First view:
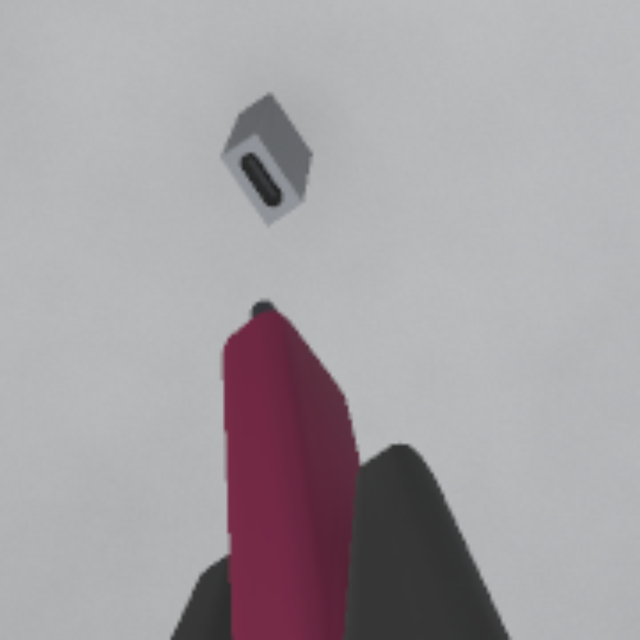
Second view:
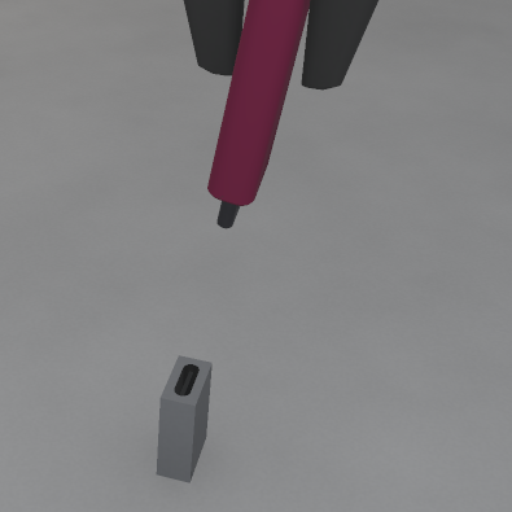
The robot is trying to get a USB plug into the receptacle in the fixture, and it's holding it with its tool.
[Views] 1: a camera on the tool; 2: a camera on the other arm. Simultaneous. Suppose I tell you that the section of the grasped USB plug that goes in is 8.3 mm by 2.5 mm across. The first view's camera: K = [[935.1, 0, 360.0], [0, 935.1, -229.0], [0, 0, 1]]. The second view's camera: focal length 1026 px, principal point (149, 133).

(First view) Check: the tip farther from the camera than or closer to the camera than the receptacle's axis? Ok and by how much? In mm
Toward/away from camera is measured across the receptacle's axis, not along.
closer, 2 mm
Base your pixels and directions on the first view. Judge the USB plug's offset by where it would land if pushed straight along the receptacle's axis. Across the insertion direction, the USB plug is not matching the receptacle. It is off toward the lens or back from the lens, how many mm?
Toward the lens, 2 mm.
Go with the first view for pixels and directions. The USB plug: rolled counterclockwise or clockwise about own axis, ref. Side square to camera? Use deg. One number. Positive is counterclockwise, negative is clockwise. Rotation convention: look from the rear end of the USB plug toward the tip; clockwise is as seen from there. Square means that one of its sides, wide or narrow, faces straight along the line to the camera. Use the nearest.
27
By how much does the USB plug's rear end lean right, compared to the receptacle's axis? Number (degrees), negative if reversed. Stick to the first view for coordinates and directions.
11
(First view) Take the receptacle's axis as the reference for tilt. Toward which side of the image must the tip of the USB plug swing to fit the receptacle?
Right
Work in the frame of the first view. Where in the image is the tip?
(278, 331)
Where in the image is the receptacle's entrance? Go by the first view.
(261, 180)
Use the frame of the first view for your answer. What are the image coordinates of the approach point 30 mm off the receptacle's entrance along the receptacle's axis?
(225, 296)
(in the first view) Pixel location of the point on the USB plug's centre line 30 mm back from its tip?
(313, 585)
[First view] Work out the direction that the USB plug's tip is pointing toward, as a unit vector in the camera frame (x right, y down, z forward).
[-0.17, -0.02, 0.99]
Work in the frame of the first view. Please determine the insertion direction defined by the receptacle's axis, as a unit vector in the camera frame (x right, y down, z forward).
[0.03, 0.00, 1.00]
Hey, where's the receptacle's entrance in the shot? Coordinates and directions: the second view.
(186, 379)
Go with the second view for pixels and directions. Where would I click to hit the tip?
(229, 212)
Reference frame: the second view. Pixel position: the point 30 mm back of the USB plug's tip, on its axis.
(269, 47)
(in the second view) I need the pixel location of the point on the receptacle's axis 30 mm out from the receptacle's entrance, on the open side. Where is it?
(196, 233)
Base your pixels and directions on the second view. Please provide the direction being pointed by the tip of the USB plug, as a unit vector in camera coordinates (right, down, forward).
[-0.14, 0.80, 0.58]
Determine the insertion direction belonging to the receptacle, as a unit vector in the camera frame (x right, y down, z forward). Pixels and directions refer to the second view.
[-0.04, 0.90, 0.44]
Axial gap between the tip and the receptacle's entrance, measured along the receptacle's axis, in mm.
37 mm
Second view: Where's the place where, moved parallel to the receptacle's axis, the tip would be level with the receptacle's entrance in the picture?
(214, 400)
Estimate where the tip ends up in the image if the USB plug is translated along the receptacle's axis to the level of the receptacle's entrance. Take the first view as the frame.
(308, 178)
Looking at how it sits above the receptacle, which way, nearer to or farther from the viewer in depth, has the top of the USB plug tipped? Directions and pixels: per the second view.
Toward the viewer
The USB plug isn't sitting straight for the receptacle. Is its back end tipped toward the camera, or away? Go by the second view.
Toward
